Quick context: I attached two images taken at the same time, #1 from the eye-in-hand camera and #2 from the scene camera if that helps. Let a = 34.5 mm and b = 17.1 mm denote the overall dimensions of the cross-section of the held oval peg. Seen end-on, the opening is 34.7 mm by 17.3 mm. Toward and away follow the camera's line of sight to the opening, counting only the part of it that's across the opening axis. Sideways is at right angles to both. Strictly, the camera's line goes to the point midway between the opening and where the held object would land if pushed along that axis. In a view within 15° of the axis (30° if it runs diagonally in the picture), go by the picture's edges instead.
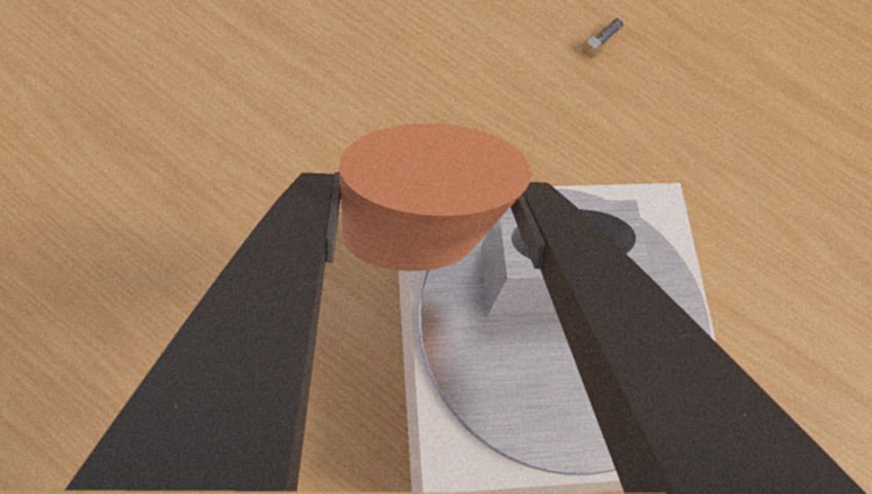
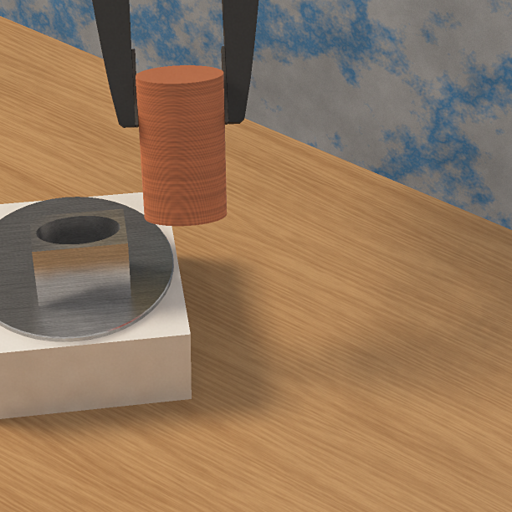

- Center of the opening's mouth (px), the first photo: (574, 237)
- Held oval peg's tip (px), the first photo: (409, 238)
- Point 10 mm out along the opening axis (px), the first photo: (584, 222)
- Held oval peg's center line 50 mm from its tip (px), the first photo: (428, 188)
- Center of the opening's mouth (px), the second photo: (78, 229)
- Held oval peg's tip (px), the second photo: (185, 215)
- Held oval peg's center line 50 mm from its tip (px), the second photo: (181, 106)
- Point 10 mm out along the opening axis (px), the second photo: (76, 211)
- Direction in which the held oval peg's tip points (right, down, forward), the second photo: [0.00, 0.83, 0.56]
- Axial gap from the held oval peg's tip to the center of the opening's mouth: 2.8 mm
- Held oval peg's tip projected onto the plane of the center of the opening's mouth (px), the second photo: (185, 220)
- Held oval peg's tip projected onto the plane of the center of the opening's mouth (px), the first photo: (408, 242)
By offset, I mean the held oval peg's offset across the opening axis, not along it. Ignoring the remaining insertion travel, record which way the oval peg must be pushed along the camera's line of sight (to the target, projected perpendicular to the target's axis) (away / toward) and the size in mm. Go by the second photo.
Toward, 2.5 mm
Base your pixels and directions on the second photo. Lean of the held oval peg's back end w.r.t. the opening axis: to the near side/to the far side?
Far side
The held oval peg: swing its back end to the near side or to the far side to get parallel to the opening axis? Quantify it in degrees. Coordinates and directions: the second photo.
Near side, 12°
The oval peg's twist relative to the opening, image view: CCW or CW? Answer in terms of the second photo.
CW
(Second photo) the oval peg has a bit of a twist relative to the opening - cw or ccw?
cw
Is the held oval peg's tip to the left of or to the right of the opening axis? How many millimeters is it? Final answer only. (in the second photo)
Right, 44.8 mm
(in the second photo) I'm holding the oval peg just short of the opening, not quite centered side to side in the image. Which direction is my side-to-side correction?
Leftward.
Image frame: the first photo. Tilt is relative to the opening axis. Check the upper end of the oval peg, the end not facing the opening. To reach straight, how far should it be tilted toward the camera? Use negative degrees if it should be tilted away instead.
-11°
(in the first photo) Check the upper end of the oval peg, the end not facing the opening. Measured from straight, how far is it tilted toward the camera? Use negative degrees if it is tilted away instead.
11°
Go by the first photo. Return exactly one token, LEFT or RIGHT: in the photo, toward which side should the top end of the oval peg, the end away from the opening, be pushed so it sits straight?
LEFT
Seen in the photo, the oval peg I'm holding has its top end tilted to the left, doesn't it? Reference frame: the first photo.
No
